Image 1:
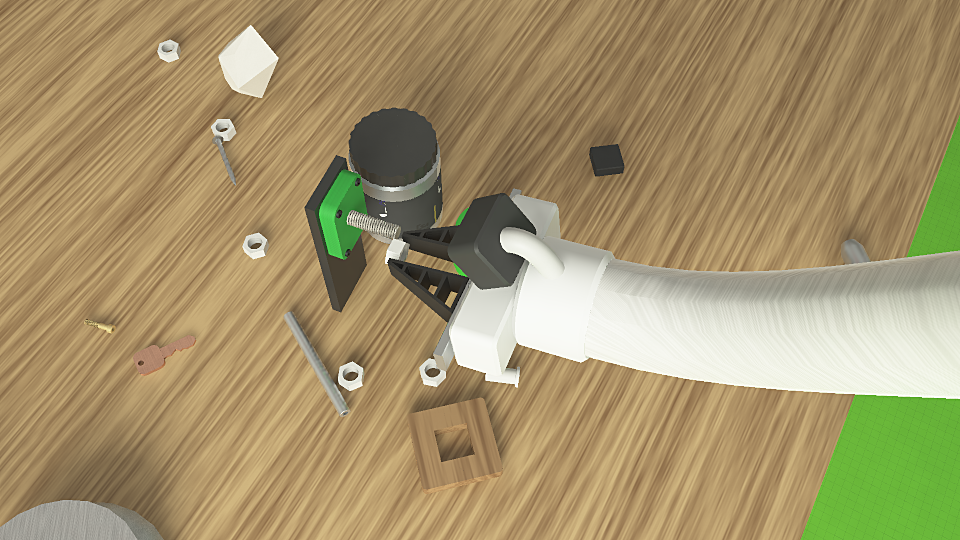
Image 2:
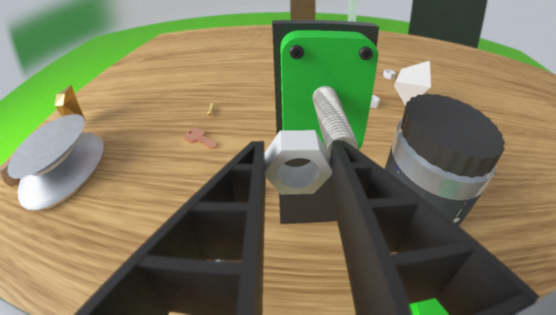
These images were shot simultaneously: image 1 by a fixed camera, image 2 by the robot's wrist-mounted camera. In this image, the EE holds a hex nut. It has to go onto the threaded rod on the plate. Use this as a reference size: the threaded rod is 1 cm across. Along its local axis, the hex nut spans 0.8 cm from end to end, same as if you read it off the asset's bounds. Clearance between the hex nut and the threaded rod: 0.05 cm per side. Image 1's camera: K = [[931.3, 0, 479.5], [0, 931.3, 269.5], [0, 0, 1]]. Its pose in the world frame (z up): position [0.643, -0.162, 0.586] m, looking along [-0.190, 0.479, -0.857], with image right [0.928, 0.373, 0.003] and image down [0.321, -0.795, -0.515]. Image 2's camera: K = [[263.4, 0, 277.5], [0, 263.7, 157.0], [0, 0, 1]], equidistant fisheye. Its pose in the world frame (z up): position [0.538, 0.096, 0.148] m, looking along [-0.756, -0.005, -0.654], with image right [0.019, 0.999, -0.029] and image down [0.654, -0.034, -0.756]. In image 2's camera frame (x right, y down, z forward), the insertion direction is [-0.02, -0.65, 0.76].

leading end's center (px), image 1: (390, 251)
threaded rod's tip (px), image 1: (397, 233)
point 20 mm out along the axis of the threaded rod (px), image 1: (427, 243)
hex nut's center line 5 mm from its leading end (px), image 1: (398, 253)
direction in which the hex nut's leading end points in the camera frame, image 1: [-0.93, -0.32, 0.19]
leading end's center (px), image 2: (296, 152)
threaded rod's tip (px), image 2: (342, 149)
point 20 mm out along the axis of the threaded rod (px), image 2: (358, 201)
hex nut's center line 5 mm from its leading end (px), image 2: (297, 164)
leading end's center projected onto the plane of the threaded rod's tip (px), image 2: (296, 149)
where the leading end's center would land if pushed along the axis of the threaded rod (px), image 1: (388, 250)

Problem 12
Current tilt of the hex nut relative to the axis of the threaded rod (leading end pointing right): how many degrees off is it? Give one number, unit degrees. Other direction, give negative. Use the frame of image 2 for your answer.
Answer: 0.0

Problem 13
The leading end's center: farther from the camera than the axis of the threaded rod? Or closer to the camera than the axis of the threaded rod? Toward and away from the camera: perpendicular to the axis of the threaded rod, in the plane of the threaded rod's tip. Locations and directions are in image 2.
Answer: closer

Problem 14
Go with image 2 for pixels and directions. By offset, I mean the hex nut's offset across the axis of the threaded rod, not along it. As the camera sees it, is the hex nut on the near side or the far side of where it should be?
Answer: the near side

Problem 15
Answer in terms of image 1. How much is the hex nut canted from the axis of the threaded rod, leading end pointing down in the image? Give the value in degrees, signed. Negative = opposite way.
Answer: 0.0

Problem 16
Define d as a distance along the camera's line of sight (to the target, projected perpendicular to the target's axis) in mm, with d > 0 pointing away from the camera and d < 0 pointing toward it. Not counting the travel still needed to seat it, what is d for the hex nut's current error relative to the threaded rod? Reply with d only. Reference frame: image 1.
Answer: -7

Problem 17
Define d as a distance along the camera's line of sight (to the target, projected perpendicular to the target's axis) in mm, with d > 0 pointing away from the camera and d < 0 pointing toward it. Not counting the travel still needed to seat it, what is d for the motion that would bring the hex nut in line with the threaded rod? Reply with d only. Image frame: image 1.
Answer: 7
